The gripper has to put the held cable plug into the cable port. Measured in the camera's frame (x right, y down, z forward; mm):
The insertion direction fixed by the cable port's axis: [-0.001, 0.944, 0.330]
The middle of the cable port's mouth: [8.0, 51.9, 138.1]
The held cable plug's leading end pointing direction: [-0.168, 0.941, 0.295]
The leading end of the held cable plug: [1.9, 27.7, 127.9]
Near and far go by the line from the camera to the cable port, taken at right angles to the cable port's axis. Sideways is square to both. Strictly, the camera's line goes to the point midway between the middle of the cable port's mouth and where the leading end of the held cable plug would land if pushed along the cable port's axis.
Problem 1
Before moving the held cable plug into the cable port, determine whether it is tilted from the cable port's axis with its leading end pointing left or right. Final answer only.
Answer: Left
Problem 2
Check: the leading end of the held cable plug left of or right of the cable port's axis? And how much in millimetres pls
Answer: 6.0 mm left
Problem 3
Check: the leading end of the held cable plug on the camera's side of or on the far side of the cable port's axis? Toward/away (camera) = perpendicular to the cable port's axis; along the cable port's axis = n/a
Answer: Camera's side
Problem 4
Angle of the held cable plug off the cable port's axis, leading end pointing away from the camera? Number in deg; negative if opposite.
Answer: -2
